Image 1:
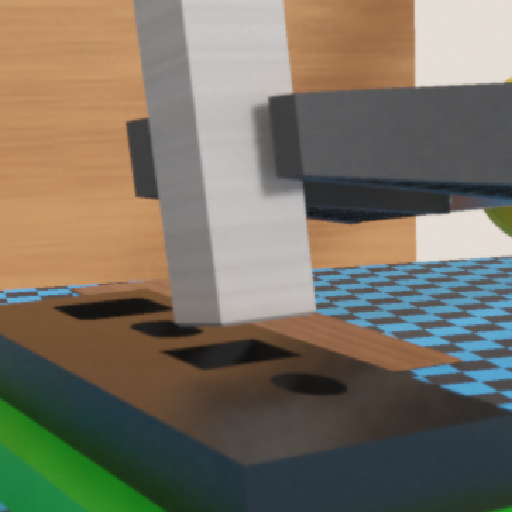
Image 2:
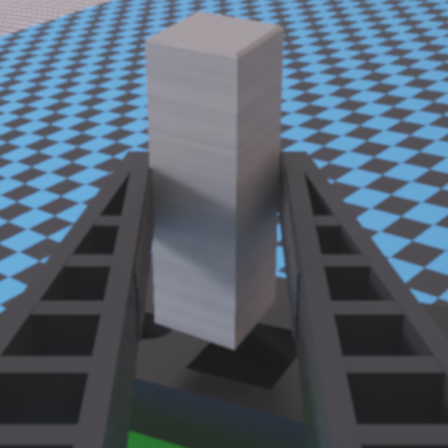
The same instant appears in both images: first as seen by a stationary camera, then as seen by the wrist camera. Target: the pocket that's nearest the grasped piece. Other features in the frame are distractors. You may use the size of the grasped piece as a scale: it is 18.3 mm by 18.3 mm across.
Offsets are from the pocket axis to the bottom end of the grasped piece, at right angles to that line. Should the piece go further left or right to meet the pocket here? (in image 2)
right

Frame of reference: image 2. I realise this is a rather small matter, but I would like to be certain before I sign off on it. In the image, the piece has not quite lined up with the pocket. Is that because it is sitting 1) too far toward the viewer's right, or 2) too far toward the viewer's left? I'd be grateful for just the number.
2

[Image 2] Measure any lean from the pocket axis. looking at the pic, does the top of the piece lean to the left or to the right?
right

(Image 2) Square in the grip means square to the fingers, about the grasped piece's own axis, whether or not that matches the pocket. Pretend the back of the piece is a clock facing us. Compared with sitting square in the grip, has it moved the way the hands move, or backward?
It has moved the way the hands move, 29°.

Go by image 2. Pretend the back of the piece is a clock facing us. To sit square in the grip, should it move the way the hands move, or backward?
It should move backward, 29°.

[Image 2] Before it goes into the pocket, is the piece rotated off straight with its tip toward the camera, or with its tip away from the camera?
It's rotated with its tip away from the camera.

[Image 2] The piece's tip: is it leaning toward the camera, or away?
away

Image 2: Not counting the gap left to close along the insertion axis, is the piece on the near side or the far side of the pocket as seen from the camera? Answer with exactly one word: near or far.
far

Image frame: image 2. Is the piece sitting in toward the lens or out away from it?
out
